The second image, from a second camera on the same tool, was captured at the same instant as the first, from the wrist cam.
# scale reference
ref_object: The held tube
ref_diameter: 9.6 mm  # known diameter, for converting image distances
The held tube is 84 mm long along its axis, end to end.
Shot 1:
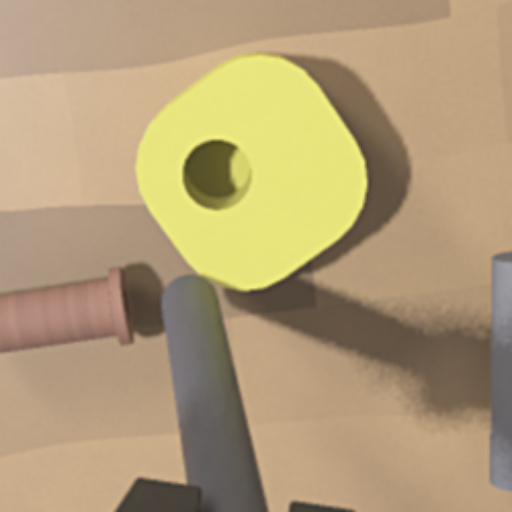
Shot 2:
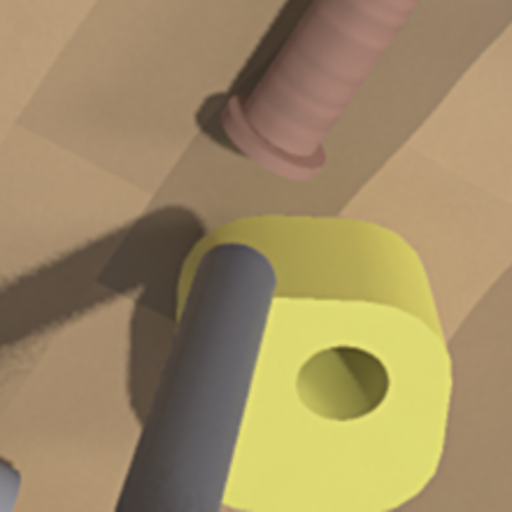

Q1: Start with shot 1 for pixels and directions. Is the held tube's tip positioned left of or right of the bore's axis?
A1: left
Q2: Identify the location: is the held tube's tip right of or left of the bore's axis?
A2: left
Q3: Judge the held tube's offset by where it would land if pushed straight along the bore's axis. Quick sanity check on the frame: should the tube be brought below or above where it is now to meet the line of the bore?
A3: Above
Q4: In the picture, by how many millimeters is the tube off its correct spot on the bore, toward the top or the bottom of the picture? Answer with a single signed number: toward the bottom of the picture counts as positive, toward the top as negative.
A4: +20.7 mm
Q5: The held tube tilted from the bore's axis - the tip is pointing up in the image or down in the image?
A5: up
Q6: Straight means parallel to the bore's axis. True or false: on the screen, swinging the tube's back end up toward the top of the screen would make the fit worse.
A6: False
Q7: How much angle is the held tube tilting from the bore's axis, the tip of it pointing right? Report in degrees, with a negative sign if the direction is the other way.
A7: -6
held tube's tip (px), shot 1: (189, 301)
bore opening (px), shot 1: (216, 175)
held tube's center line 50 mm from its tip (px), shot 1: (216, 444)
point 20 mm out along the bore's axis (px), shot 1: (215, 191)
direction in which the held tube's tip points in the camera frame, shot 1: [-0.10, -0.50, 0.86]
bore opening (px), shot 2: (342, 383)
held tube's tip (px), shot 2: (236, 277)
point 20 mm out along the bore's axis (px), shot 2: (362, 500)
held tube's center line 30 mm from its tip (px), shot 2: (188, 438)
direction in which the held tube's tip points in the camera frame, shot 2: [0.26, -0.35, 0.90]
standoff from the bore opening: 1.1 mm
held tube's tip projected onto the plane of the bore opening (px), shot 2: (236, 271)
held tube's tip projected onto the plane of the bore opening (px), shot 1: (190, 299)
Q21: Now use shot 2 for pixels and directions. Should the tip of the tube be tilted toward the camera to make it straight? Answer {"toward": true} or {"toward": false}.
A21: {"toward": true}
